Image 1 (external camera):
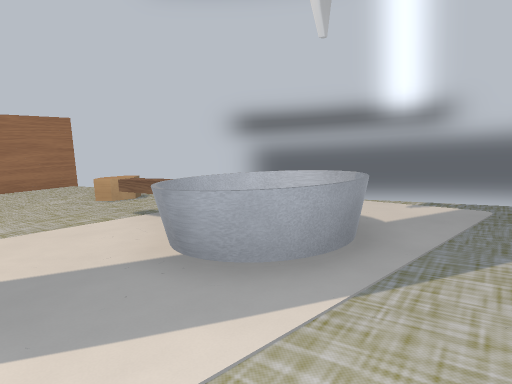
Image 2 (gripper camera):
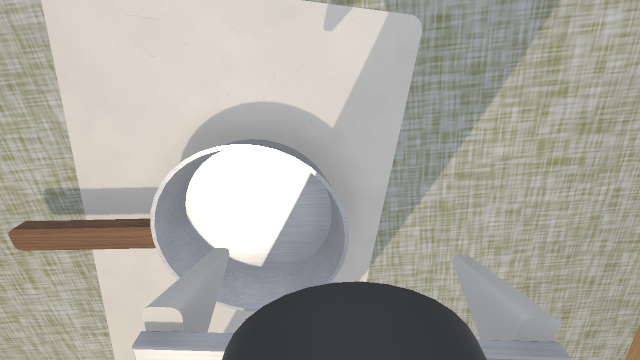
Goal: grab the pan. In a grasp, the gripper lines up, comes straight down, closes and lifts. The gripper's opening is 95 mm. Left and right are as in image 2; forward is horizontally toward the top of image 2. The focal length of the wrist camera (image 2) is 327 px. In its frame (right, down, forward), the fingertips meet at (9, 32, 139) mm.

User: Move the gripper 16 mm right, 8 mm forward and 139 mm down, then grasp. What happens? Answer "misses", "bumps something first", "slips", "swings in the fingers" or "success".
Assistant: bumps something first

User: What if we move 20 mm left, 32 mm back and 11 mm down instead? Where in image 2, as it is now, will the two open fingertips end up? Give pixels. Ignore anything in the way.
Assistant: (202, 292) and (393, 297)

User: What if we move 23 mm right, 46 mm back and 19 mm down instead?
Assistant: (291, 302) and (468, 307)
